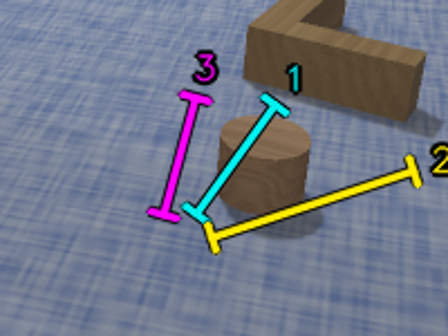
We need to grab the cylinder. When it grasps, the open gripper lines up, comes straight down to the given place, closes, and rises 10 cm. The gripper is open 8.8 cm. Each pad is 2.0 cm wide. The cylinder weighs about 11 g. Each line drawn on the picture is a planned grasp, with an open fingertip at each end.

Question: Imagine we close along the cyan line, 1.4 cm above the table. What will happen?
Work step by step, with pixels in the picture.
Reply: Open fingertips: (196, 214) and (275, 105)
Way in: clear.
The fingers overlap it by 0.9 cm from their tips.
Width at the pads: 3.1 cm
Once gripped, the pads press on it head-on.
Weight: about 11 g
Center of mass: (262, 163), 0.8 cm horizontally from the middle of where it's gripped
The pads can hold that.
Answer: It's held firmly, and lifts cleanly.
